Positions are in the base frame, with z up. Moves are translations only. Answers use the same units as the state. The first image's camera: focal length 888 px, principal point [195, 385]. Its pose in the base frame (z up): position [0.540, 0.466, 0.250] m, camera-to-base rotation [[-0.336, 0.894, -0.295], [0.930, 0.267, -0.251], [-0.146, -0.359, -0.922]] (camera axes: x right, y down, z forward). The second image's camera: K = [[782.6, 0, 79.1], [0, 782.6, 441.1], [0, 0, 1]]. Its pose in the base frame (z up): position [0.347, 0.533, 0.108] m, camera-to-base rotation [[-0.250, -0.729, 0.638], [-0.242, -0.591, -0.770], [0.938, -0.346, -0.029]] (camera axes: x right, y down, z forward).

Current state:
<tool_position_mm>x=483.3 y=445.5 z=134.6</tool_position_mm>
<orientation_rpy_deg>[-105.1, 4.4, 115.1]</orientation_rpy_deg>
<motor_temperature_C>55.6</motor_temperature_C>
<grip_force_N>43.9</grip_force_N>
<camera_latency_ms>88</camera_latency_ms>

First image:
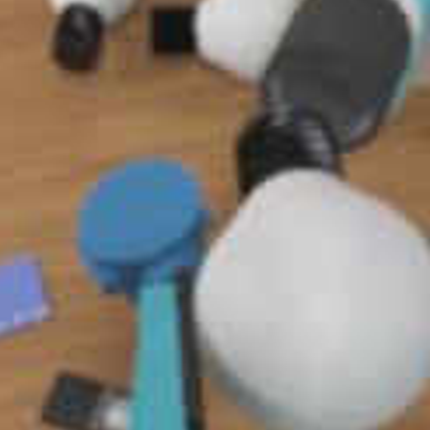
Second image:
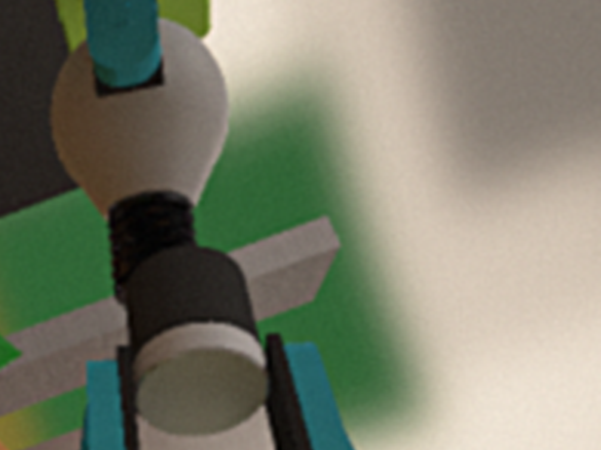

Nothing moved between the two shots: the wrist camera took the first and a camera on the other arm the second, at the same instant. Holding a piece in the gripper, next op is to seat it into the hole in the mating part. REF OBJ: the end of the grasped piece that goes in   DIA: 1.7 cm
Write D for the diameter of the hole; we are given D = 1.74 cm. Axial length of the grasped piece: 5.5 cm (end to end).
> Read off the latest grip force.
43.9 N
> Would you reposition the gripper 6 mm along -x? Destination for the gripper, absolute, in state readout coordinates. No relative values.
x=477.3 y=445.5 z=134.6
